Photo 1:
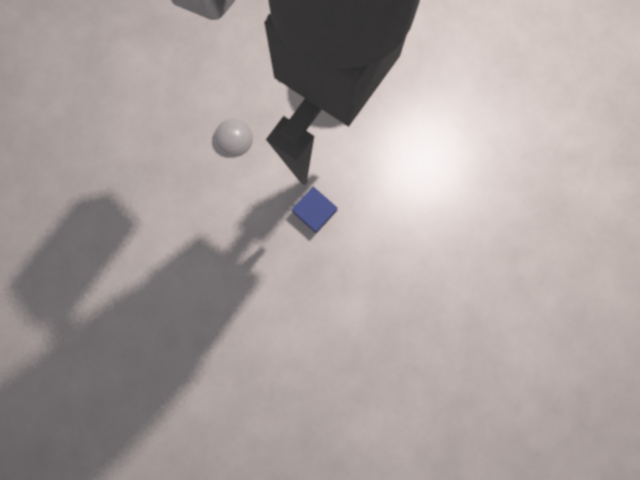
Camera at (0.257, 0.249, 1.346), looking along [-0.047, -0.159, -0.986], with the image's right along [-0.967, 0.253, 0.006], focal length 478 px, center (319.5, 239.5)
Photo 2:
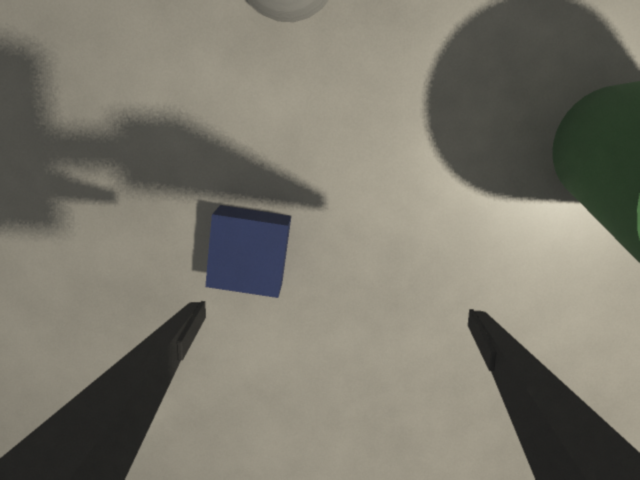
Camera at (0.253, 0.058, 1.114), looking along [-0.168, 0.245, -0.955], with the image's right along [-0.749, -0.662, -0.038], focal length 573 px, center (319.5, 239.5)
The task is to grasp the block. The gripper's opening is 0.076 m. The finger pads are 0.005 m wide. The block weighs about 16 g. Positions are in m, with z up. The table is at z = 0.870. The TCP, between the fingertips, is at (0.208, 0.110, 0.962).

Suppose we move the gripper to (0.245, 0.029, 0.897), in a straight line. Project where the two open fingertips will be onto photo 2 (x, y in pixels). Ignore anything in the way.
(307, 13) and (523, 17)

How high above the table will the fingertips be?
0.027 m

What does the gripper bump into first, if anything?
Nothing

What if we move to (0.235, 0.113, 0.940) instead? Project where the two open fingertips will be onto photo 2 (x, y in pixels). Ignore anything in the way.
(152, 235) and (389, 242)

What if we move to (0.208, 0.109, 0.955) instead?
(215, 295) and (467, 302)

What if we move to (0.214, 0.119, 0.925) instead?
(202, 273) and (417, 280)

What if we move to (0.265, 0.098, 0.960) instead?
(72, 146) and (350, 153)

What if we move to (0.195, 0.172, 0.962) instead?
(120, 464) and (356, 474)

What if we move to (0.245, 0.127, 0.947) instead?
(93, 254) and (336, 261)

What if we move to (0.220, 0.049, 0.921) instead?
(321, 111) and (553, 116)
